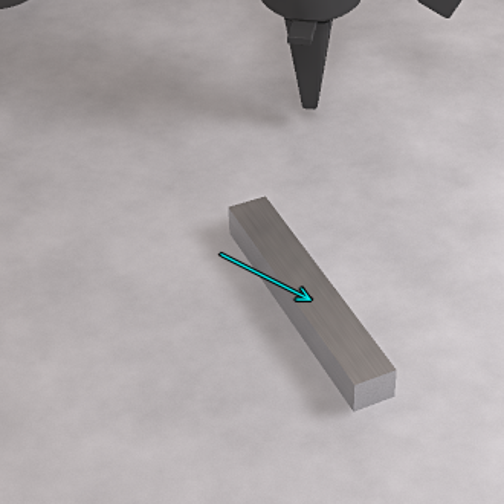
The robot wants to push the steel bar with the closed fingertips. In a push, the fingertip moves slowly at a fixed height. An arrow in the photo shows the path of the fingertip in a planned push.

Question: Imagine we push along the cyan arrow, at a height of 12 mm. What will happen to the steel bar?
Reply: It slides, and turns clockwise by about 15° (seen from above).
